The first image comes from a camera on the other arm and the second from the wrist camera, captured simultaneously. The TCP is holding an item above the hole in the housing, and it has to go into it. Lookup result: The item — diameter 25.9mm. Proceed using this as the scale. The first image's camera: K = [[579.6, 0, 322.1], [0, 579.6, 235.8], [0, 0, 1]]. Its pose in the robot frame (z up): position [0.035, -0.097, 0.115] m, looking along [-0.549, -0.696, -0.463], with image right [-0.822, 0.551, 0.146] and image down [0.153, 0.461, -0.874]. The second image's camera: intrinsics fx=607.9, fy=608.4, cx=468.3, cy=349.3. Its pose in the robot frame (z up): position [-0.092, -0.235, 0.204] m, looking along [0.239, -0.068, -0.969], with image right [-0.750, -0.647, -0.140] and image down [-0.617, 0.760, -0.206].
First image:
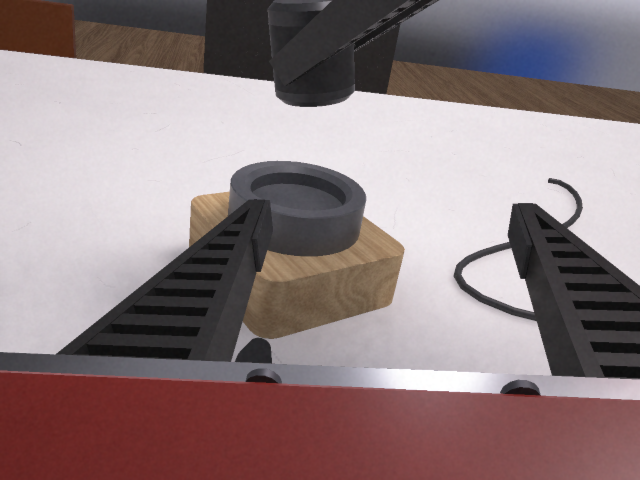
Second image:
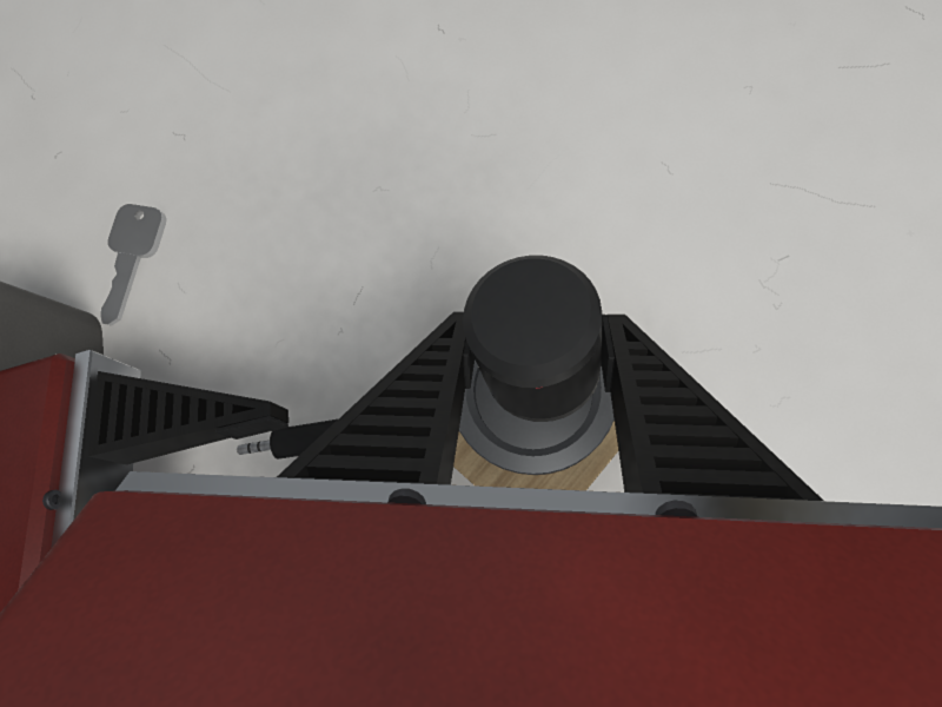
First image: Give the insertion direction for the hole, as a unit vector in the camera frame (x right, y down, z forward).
[-0.15, 0.87, 0.46]
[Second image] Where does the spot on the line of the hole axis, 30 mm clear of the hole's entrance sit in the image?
x=527, y=368
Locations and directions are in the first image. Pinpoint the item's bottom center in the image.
x=315, y=97
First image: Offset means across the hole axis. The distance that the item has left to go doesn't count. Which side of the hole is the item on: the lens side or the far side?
the far side
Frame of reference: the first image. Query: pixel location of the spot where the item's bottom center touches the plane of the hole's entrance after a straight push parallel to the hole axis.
x=303, y=183
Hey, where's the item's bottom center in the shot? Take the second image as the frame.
x=542, y=369
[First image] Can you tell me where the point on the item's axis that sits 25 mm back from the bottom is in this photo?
x=310, y=17
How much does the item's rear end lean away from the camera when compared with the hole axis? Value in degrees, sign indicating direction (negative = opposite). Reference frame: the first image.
0
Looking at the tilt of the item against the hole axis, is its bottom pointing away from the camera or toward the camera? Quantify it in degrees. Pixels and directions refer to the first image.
0°
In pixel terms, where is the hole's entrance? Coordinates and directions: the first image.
x=299, y=186
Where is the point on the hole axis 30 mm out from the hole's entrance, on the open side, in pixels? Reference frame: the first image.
x=311, y=101
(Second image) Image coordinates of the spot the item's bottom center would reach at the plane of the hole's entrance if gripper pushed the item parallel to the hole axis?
x=544, y=388
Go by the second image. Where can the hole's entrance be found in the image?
x=532, y=387
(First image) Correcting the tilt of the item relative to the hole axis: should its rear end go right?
Yes
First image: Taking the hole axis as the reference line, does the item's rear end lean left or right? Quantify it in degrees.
Left, 12°
